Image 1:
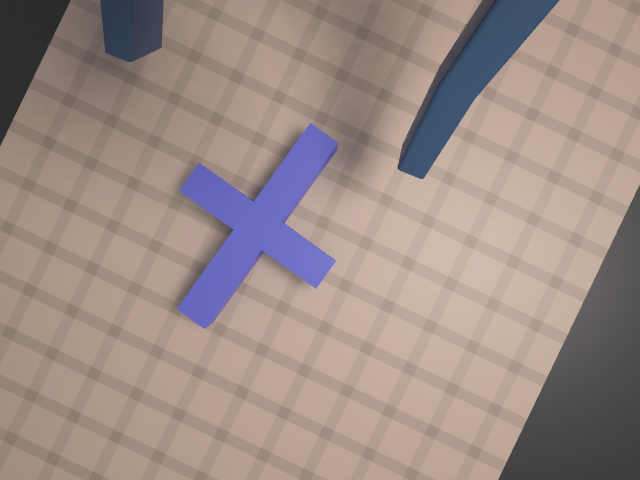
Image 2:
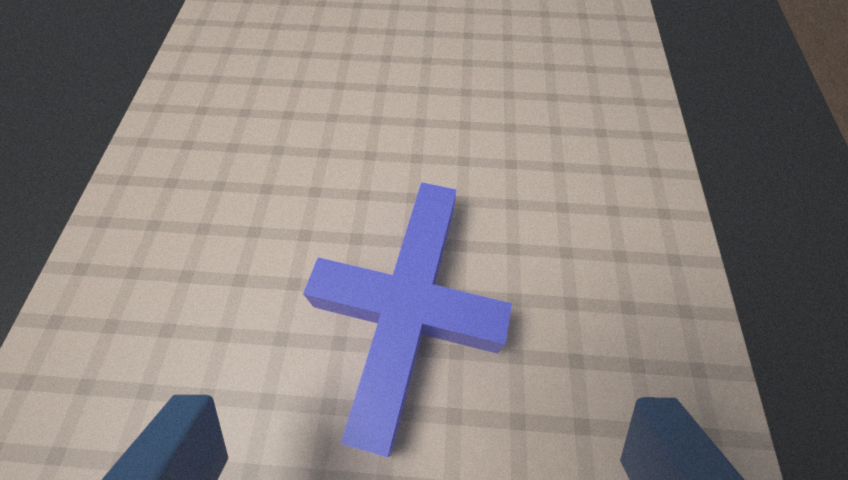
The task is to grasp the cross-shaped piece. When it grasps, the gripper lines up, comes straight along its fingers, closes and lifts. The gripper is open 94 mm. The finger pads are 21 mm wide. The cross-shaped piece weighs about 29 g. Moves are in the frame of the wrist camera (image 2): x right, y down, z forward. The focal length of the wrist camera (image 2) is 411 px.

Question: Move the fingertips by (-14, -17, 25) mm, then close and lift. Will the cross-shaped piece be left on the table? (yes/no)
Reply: yes

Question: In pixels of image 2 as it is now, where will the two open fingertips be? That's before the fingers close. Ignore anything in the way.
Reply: (214, 330) and (535, 332)

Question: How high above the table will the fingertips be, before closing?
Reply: 29 mm
